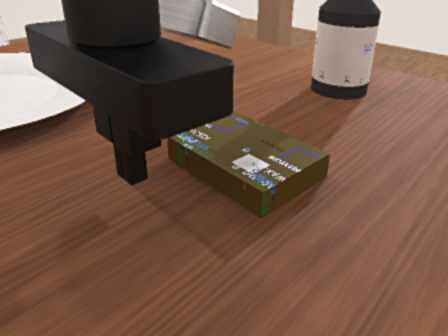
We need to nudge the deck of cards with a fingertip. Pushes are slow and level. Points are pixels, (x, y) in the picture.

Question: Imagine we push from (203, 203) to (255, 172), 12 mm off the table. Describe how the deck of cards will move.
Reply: It slides, and turns counterclockwise by about 15° (seen from above).
